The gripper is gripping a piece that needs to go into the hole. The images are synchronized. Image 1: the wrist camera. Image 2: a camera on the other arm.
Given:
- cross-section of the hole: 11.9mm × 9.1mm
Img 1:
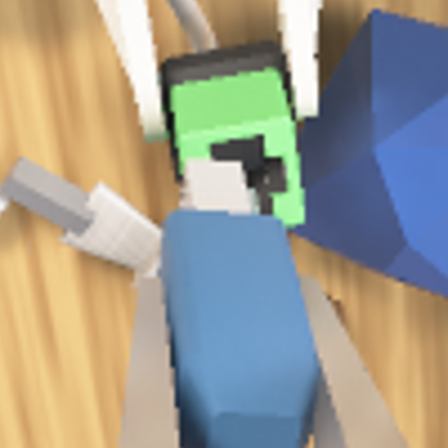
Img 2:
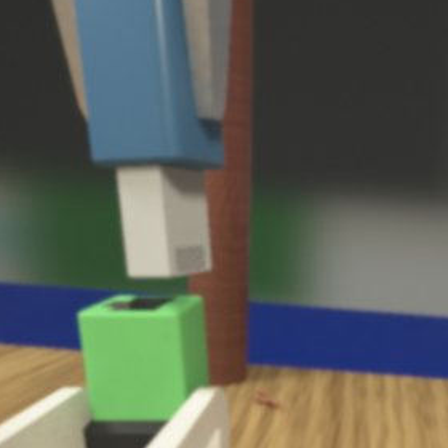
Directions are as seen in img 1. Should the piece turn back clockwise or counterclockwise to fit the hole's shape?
counterclockwise

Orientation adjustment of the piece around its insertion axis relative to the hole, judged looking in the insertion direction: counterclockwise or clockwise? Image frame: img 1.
counterclockwise

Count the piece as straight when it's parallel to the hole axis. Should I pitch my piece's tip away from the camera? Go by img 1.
Yes.

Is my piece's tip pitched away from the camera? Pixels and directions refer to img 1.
No.

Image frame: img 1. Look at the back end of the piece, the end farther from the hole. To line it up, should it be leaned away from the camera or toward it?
Toward it

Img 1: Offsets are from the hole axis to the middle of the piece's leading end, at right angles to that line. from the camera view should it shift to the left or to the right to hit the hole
to the right

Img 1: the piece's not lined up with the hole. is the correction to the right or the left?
to the right

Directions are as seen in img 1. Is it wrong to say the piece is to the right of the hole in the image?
Yes
